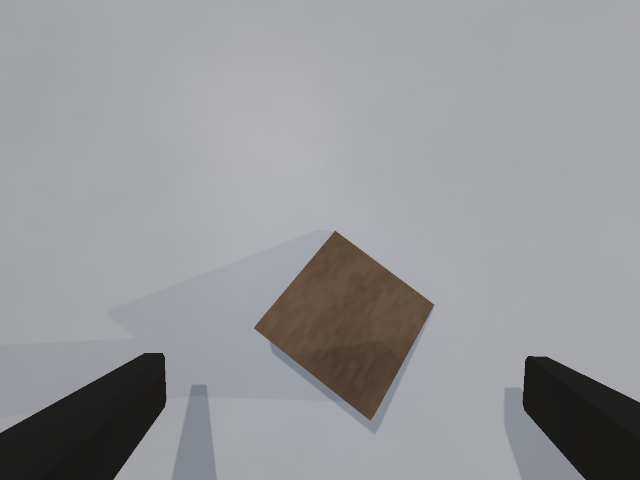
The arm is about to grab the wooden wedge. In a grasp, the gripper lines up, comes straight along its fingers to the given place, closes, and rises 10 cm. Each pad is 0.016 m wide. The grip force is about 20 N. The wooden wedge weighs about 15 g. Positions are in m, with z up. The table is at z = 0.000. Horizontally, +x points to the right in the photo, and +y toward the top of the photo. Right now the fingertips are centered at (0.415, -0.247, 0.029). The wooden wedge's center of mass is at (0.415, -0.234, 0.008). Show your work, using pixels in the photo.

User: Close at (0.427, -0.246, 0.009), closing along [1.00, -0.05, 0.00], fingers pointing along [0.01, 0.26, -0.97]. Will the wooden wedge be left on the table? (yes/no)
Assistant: Open fingertips: (224, 356) and (528, 371)
Their height above the table: 0.009 m
Way in: clear.
The fingers overlap it by 0.017 m from their tips.
They meet a corner or a slope.
That's too steep for friction to hold.
Answer: yes
